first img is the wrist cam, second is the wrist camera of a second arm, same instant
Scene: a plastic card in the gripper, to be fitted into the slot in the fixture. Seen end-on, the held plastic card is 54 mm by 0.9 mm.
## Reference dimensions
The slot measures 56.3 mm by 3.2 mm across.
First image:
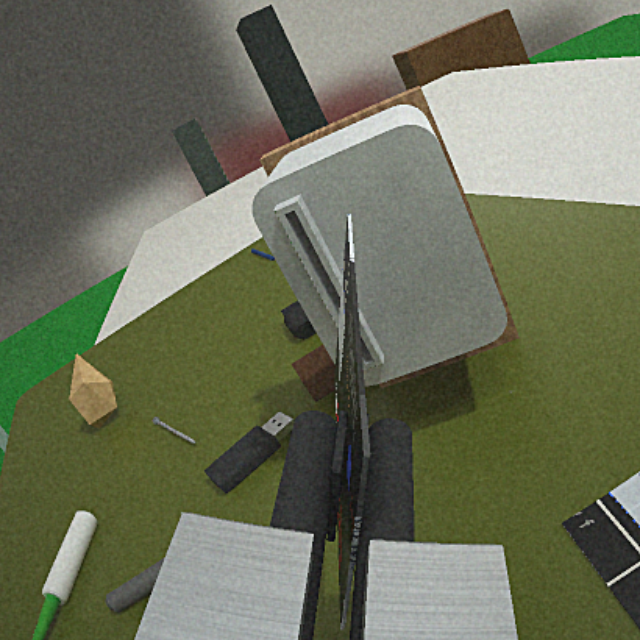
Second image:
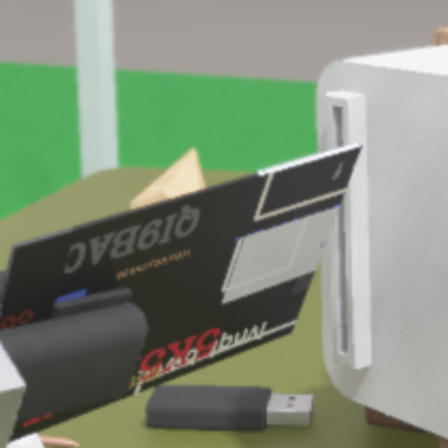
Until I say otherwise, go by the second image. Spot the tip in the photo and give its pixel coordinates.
(325, 241)

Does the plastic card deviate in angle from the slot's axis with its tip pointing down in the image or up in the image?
Up

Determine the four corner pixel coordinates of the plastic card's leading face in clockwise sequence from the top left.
(359, 147), (362, 149), (294, 328), (291, 326)

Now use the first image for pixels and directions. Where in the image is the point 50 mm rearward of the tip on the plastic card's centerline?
(345, 419)

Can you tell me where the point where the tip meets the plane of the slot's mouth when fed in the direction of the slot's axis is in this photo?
(343, 288)

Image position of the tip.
(341, 300)

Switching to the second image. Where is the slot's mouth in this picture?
(340, 231)

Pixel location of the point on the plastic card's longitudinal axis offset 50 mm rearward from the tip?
(143, 304)

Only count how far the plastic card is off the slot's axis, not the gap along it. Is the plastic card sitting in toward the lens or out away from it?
in

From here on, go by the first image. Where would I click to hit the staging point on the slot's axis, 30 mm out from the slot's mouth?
(322, 347)

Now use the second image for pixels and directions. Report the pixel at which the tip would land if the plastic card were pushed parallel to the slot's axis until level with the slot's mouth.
(352, 235)

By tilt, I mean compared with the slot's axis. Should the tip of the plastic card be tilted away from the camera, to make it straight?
No

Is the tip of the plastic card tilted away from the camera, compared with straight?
Yes

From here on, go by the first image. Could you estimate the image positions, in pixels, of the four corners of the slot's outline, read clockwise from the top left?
(284, 214), (294, 210), (374, 361), (365, 364)

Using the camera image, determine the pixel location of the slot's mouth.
(331, 292)

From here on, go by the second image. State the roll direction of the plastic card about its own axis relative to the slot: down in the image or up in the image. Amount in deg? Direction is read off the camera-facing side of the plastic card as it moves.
Down, 29 deg

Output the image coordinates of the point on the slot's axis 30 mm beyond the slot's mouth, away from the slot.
(232, 256)

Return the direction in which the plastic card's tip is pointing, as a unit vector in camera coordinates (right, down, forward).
[0.76, -0.15, 0.63]

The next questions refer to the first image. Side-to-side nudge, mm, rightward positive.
-3 mm

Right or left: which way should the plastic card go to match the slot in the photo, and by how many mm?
Left, 3 mm
